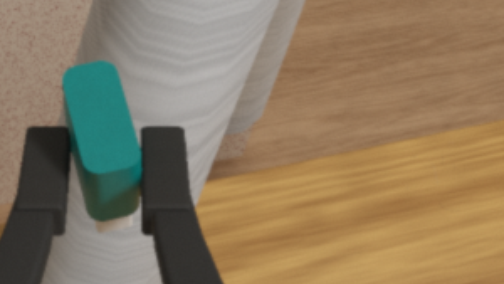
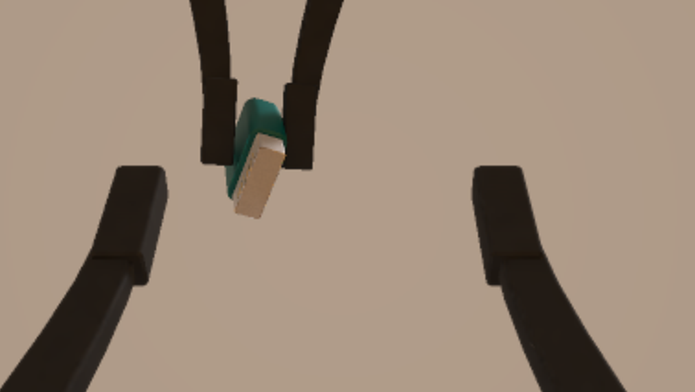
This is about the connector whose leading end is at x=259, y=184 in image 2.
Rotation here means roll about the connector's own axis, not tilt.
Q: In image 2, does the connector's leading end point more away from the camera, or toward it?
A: Toward

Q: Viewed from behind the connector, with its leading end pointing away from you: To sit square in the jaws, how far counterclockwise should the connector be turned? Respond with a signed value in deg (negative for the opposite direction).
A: -14

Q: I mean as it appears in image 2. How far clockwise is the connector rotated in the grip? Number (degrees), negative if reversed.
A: 14

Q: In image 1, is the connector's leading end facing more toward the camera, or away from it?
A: Away
